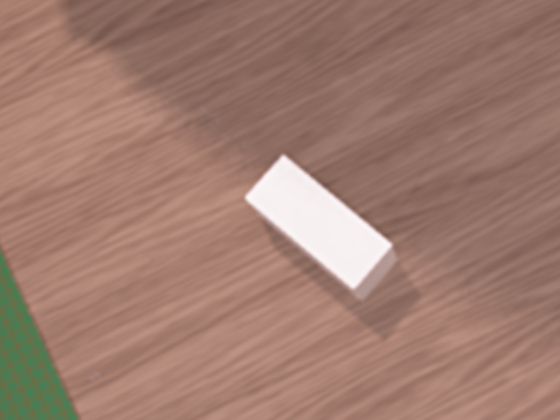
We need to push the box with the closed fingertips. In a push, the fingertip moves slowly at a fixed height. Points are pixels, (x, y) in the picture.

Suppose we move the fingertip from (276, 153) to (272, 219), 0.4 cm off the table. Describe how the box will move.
It slides, and turns counterclockwise by about 30° (seen from above).
